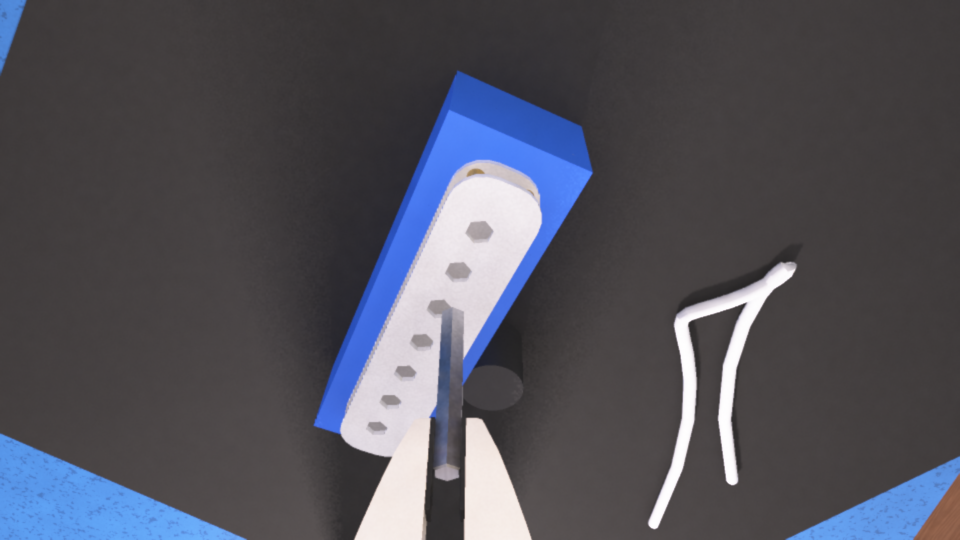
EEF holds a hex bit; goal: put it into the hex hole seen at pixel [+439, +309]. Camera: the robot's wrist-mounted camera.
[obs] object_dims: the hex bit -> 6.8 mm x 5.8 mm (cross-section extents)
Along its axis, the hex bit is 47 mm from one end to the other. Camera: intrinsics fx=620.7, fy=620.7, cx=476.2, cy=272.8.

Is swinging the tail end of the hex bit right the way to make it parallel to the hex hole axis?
no

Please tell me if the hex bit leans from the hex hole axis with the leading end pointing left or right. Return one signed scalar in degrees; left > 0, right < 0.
3

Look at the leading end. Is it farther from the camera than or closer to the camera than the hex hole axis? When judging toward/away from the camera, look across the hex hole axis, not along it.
closer

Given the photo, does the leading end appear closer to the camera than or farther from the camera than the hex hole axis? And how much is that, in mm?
closer, 5.3 mm

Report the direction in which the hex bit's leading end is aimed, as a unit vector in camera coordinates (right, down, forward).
[0.00, -0.67, 0.74]

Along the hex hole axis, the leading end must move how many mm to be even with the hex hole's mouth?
8.2 mm

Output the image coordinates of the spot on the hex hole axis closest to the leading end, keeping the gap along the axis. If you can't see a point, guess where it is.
(436, 327)

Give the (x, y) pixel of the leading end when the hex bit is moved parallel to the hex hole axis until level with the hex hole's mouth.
(455, 296)

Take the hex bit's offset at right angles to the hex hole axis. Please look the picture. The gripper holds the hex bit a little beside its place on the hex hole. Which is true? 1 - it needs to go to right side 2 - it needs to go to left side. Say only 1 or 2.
2

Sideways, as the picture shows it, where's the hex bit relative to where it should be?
Too far right

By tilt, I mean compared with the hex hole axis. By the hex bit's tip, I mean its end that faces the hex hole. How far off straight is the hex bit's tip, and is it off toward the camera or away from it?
6°, toward the camera

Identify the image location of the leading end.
(453, 314)

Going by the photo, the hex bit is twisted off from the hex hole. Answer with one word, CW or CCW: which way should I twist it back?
CW

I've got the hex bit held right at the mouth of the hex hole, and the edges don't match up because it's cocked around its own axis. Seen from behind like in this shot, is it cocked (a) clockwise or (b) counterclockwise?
b
